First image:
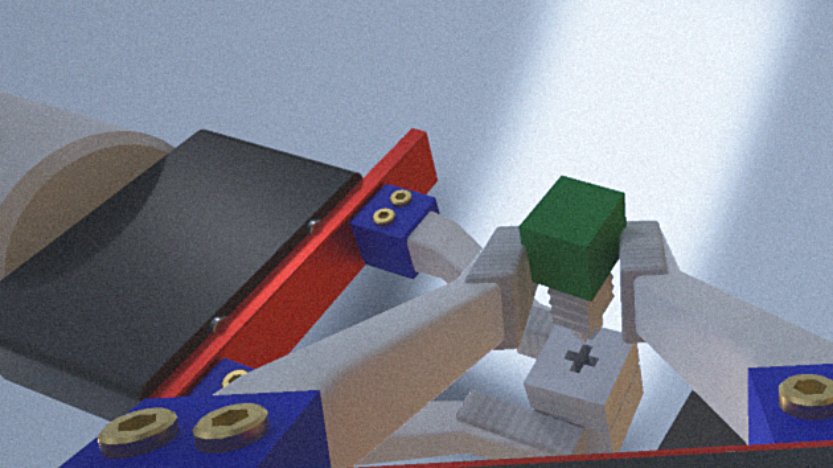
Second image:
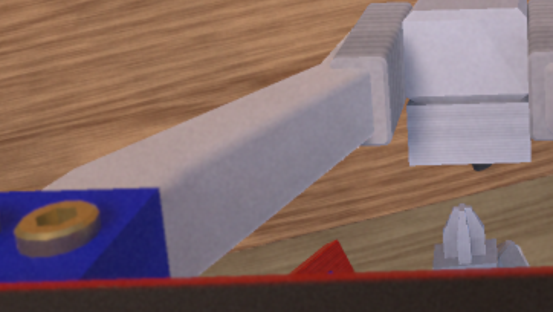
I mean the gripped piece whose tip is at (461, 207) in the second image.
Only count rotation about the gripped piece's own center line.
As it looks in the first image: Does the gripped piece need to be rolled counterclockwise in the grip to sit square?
yes

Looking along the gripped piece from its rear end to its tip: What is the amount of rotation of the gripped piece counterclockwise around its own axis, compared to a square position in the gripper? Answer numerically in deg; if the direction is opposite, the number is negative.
-26
